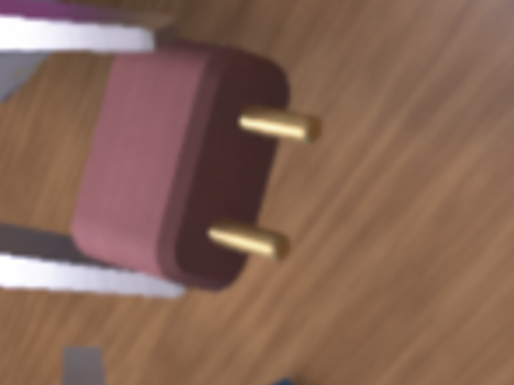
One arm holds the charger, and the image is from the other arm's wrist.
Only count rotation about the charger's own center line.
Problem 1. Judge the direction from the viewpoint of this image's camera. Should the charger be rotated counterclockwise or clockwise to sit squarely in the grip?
Counterclockwise
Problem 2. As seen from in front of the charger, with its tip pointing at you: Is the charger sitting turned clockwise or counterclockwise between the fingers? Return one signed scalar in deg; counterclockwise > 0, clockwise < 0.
-29
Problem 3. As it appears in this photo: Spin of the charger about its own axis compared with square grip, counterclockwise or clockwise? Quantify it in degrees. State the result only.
29° clockwise
